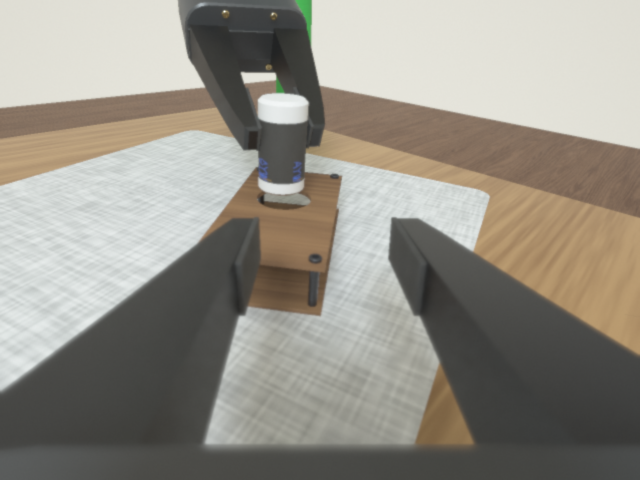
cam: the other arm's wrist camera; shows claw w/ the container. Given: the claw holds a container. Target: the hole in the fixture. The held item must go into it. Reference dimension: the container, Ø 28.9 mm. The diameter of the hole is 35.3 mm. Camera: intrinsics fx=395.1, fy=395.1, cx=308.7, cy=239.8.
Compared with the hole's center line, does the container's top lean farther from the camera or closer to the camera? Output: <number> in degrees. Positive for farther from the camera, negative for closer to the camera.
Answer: 0
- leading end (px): (281, 188)
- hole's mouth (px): (284, 198)
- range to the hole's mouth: 25.9 cm
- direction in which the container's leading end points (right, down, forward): [-0.06, 0.86, 0.50]
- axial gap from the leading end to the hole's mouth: 7.2 mm
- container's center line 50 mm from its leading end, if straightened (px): (282, 107)
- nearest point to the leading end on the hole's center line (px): (284, 187)
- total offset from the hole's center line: 2.1 mm
